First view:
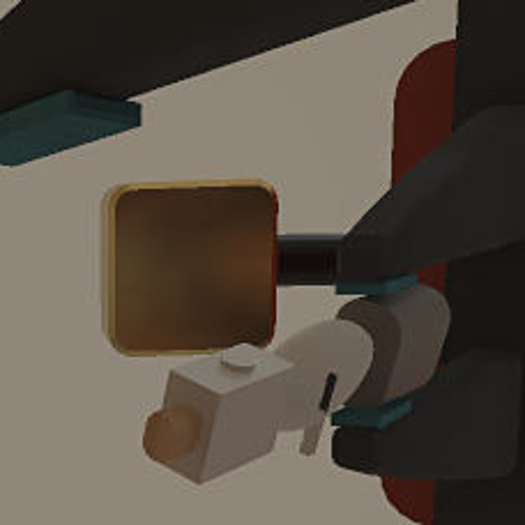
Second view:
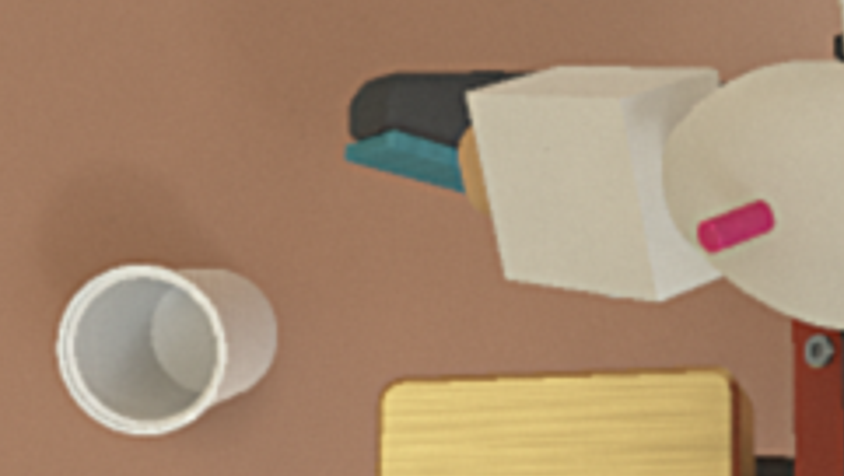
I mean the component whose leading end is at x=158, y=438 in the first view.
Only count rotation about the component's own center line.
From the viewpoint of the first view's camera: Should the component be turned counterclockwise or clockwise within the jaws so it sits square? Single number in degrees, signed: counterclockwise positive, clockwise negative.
18
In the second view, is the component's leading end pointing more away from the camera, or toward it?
Away
